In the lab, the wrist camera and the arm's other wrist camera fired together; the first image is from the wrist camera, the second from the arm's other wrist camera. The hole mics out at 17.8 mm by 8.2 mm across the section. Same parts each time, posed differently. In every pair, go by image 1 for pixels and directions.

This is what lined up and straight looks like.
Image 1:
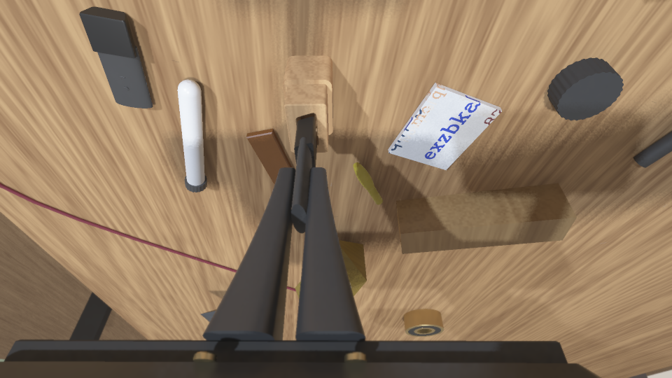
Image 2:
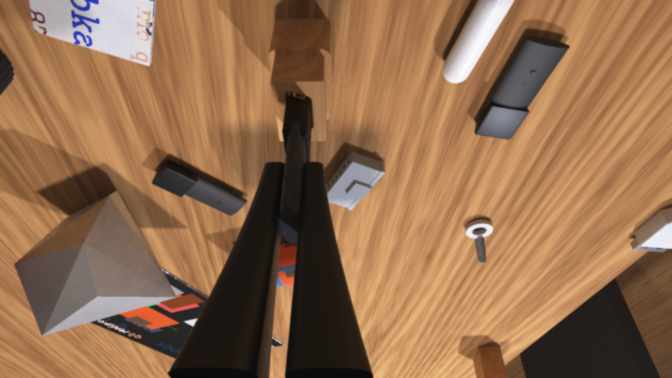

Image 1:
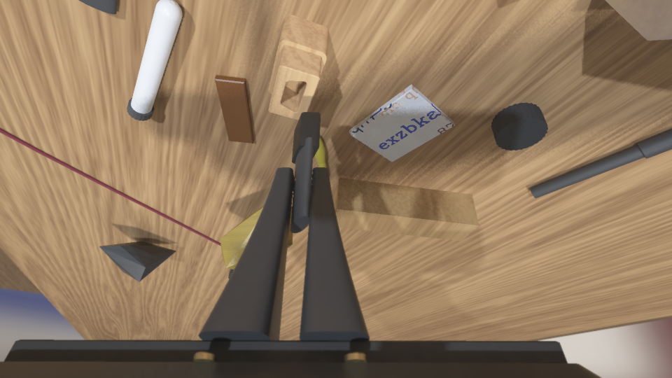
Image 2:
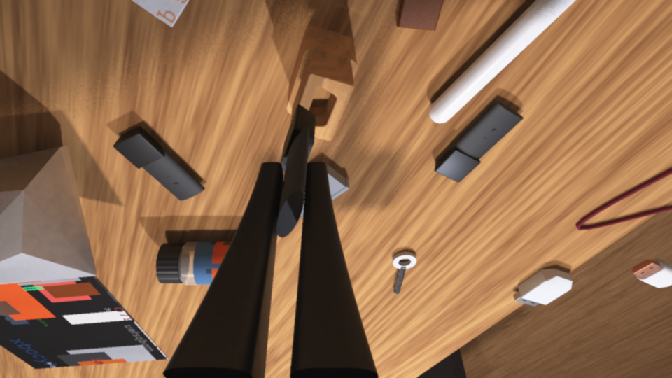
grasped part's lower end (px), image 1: (306, 123)

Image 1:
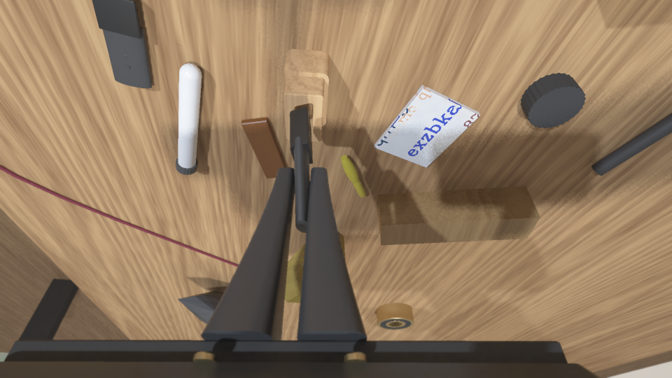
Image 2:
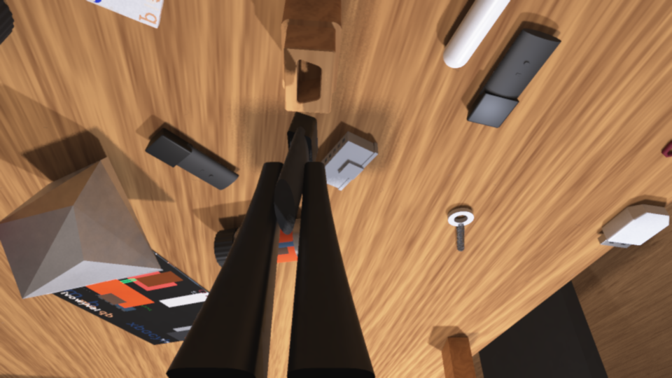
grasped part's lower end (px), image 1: (300, 119)

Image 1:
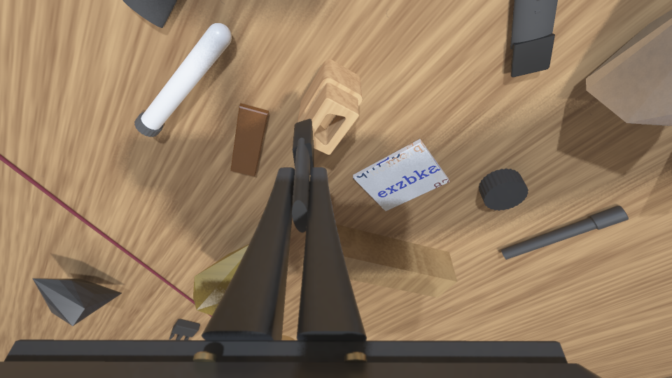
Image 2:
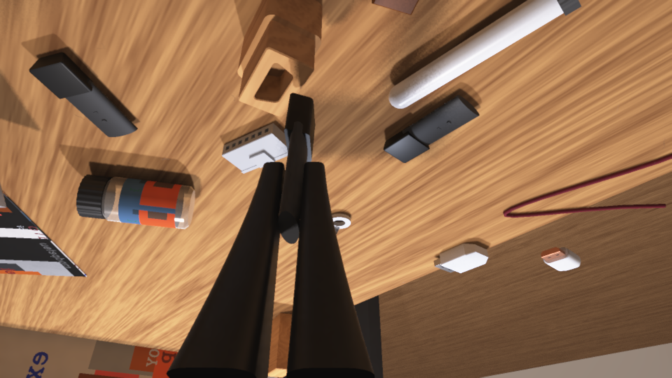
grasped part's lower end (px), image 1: (304, 134)
